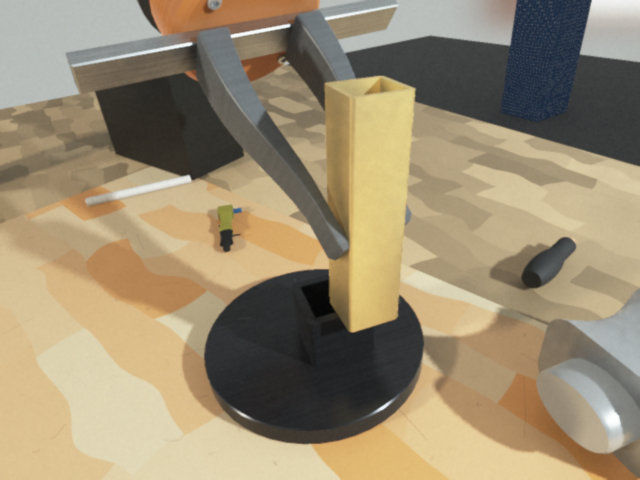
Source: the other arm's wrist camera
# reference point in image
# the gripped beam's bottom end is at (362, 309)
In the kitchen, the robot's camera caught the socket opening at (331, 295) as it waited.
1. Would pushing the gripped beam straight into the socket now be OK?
No. Tilt the gripped beam's tail end 2° to the left, pivoting on its tip. Turn it 3° clockwise, as seen from its tail end. Shift the gripped beam 12.0 mm to the left and 9.7 mm away from the viewer. Then slide it straight in.

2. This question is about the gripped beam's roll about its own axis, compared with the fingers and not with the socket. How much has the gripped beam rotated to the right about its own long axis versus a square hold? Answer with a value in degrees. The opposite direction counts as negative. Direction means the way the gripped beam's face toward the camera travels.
-11
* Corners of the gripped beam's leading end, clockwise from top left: (328, 300), (373, 287), (398, 318), (350, 333)
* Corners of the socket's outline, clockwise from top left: (300, 287), (345, 274), (364, 304), (315, 318)
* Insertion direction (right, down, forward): [0.07, 0.84, 0.54]
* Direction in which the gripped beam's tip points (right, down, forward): [0.03, 0.85, 0.53]
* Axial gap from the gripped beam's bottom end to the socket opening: 0.6 mm
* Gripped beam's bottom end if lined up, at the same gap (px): (331, 294)
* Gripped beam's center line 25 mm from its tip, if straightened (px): (361, 255)
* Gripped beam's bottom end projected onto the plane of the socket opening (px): (362, 310)
